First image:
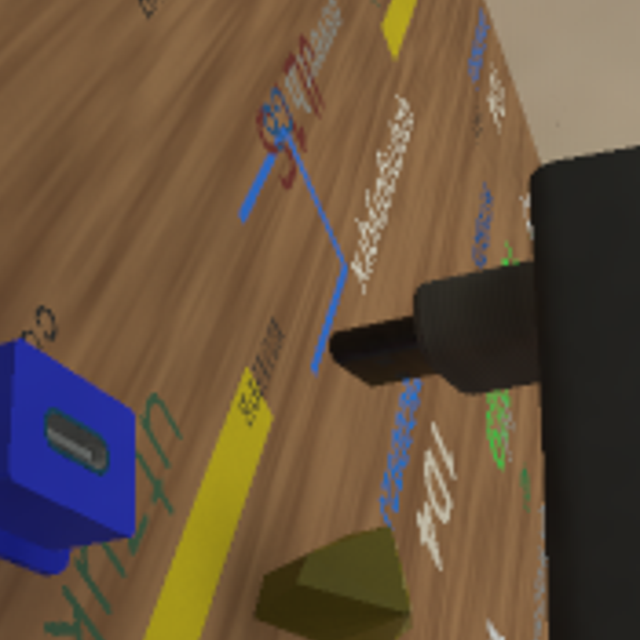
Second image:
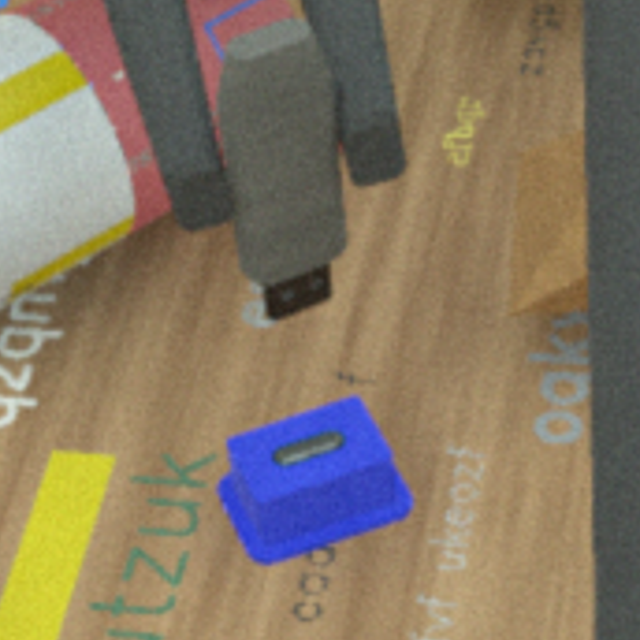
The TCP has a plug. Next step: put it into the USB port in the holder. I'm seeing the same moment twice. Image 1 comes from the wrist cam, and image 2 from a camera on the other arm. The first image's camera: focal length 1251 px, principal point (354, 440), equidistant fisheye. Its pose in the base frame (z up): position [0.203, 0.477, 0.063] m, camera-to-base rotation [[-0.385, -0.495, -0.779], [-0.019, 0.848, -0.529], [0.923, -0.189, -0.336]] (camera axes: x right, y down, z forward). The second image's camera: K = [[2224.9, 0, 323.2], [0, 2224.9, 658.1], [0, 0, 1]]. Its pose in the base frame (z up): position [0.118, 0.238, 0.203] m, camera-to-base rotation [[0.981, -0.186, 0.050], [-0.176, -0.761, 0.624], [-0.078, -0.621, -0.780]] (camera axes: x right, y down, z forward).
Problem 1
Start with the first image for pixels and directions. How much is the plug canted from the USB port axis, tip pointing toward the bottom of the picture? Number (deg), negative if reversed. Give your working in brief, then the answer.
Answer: Tip at (350, 360)
10 mm back along its center line: (482, 334)
If it were straight, that would be at (482, 331)
The difference has a component of 3.0 px toward the bottom of the picture
At about 14.19 px/mm, that's 3.0 / 14.19 = 0.2 mm
Its back end leans asin(0.2 / 10) = 1° that way, so its tip points toward the top of the picture
So: -1
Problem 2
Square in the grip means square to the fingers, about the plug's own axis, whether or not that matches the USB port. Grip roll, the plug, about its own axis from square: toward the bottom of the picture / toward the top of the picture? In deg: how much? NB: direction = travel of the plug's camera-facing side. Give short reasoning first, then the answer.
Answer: Across its tip, its midline runs from (349, 344) to (351, 377)
Square in the fingers, that would run from (351, 346) to (349, 374)
So it's rolled about 18° toward the bottom of the picture
So: Down, 18°
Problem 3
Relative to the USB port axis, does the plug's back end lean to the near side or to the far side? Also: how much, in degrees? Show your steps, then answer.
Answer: If it were straight, the plug would be seen about 71° from end-on
It's seen about 70° from end-on
Its back end leans 71 - 70 = 1° to the near side, so its tip points to the far side
So: Near side, 1°
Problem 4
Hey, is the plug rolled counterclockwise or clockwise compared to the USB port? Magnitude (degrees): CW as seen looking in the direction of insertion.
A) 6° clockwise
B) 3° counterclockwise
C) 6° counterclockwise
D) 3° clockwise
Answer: C
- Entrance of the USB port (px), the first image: (77, 442)
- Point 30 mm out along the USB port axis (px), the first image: (432, 363)
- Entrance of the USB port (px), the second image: (308, 448)
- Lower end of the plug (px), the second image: (299, 306)
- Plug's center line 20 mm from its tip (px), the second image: (282, 161)
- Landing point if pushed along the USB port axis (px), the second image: (316, 454)
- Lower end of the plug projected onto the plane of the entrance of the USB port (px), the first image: (74, 424)
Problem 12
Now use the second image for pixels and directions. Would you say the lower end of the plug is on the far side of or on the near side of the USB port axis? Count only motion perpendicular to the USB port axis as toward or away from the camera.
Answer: Near side
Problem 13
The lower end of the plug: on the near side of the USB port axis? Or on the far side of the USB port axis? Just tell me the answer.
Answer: Near side
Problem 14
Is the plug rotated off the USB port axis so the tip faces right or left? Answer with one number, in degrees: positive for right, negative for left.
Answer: 0
